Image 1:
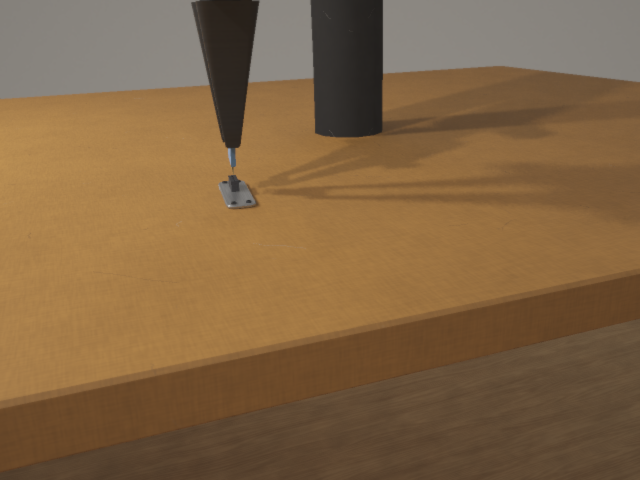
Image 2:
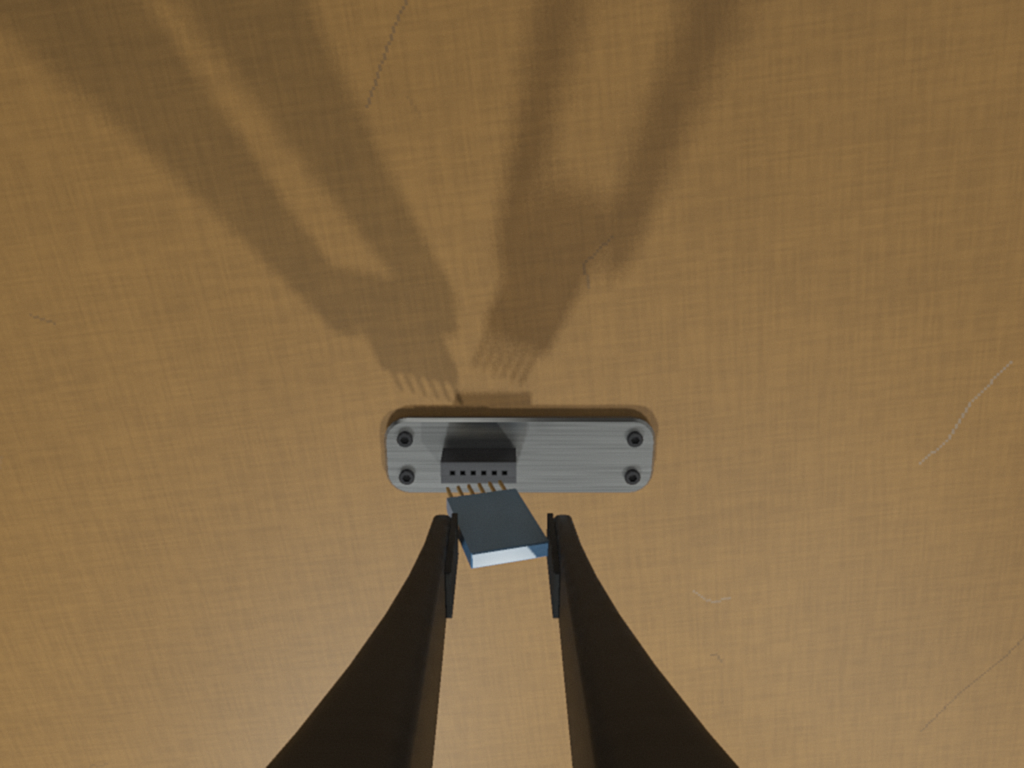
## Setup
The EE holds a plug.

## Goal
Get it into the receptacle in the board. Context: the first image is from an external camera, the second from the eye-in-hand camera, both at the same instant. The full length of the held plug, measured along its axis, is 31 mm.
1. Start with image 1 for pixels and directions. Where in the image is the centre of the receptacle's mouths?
[233, 178]
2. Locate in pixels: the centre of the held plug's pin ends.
[232, 170]
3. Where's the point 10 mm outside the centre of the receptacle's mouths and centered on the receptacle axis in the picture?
[232, 165]
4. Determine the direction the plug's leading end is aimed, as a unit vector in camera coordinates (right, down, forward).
[-0.03, 0.81, 0.59]
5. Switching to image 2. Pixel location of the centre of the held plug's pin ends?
[473, 484]
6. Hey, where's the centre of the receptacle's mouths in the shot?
[478, 473]
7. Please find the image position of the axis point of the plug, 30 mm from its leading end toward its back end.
[509, 553]
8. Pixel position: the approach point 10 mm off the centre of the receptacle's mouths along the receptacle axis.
[477, 492]
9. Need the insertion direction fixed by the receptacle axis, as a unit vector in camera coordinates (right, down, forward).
[0.00, -0.35, 0.94]
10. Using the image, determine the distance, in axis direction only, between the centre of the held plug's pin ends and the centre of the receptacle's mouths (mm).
6 mm
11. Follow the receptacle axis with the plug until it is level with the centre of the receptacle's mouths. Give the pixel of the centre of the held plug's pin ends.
[474, 473]
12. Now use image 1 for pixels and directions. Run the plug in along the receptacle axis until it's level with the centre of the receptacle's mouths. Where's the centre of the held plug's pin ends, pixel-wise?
[233, 177]
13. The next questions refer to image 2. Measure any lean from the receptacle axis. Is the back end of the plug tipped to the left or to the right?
right
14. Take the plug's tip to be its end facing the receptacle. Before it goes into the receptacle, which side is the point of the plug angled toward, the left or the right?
It's angled toward the left.
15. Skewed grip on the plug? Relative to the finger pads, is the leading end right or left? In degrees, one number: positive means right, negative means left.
-16.0
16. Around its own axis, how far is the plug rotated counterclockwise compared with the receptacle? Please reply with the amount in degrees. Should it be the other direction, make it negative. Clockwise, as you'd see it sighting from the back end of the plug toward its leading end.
0.0
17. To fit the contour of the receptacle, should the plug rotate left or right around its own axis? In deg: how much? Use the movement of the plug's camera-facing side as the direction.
0.0 degrees
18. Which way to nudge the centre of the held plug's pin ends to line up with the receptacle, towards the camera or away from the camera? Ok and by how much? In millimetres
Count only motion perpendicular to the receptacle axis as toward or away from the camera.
0 mm
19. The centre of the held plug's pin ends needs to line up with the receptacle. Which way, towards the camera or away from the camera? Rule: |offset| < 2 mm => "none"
none
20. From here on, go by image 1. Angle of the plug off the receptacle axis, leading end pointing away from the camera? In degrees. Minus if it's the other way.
15.9
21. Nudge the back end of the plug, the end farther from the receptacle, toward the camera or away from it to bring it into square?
Away from it
